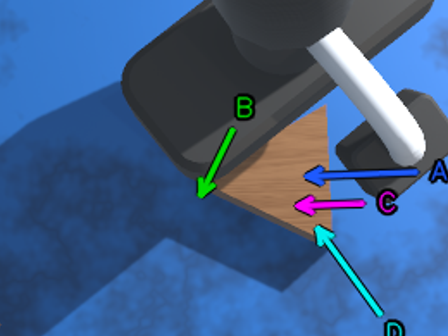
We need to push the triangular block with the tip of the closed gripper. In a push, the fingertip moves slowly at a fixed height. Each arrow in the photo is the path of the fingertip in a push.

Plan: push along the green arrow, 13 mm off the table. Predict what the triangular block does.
It slides, and turns counterclockwise by about 20° (seen from above).
